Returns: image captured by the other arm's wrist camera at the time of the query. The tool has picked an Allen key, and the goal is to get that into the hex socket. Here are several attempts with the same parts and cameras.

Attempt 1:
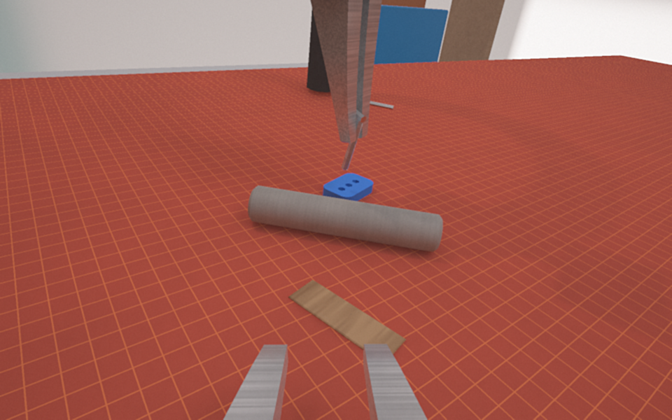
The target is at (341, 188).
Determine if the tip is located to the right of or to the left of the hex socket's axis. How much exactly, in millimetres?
right, 0.3 mm
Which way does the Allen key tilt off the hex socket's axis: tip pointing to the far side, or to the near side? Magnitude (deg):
far side, 6.9°
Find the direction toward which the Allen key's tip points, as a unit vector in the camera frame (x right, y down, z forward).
[-0.25, 0.76, 0.60]

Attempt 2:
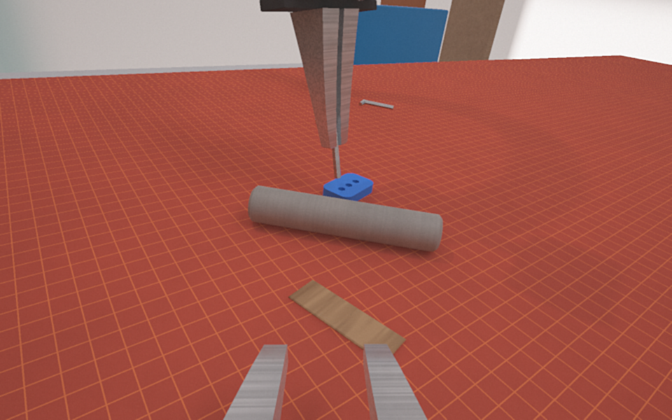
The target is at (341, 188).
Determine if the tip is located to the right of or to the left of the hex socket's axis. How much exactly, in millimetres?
left, 3.7 mm
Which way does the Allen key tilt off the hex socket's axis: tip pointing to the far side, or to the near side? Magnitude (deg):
near side, 10.5°
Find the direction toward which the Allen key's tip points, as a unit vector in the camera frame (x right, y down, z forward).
[0.08, 0.94, 0.33]

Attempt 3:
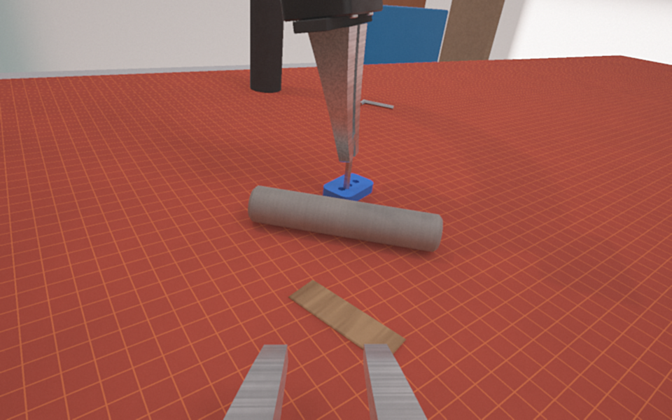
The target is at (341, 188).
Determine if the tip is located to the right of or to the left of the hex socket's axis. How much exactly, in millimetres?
right, 3.2 mm
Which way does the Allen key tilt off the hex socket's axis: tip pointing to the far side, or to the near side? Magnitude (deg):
near side, 0.8°
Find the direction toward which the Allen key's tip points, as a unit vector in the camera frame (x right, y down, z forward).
[-0.09, 0.87, 0.49]

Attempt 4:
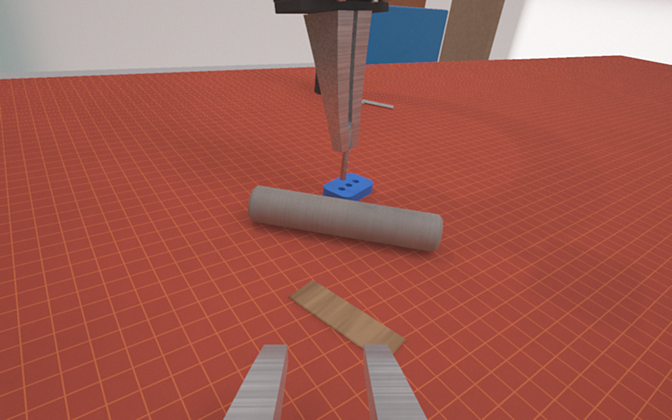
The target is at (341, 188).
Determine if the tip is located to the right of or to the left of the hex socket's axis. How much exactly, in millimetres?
0.0 mm
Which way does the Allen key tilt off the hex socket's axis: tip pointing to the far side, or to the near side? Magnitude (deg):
0.0°
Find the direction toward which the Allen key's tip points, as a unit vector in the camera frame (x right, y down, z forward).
[-0.10, 0.86, 0.50]

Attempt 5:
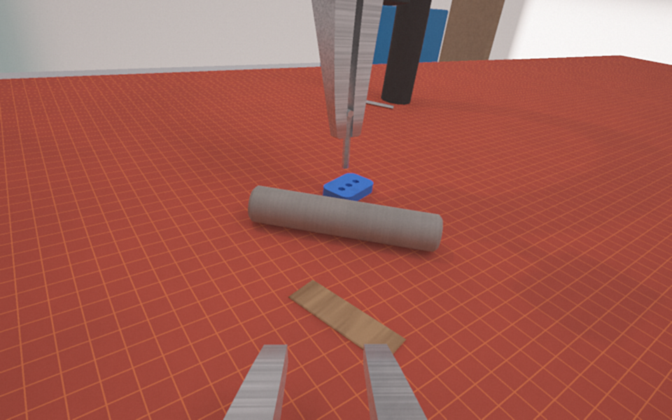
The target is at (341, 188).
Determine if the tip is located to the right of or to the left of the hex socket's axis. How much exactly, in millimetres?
right, 0.7 mm
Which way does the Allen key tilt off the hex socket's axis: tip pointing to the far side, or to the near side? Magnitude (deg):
far side, 1.2°
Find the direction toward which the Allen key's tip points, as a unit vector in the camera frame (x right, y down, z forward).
[-0.04, 0.85, 0.52]

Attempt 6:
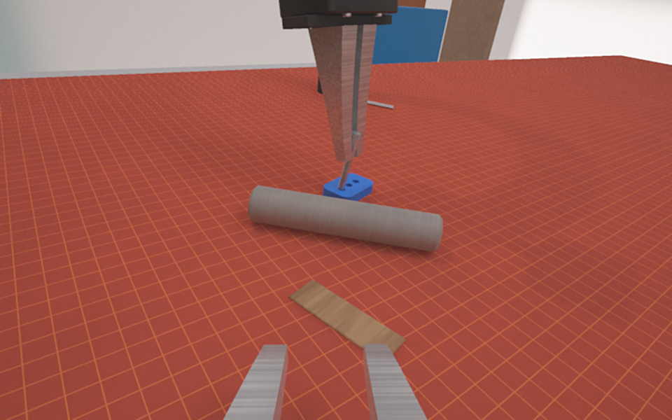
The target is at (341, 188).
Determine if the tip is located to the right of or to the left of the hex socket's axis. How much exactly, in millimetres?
left, 0.7 mm
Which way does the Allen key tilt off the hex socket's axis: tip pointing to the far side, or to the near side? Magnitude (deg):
near side, 8.0°
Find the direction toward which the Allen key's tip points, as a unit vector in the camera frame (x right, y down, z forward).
[-0.26, 0.89, 0.38]

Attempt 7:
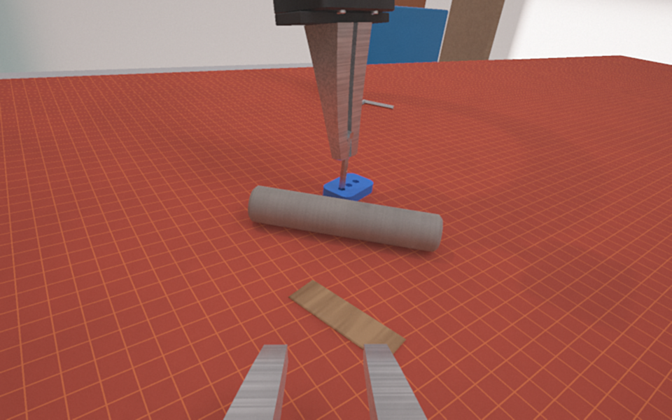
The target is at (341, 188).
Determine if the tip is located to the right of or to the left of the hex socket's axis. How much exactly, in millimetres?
0.0 mm
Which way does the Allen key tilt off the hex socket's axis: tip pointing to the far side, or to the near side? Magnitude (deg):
0.0°
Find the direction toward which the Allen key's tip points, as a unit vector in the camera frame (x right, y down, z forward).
[-0.10, 0.86, 0.50]
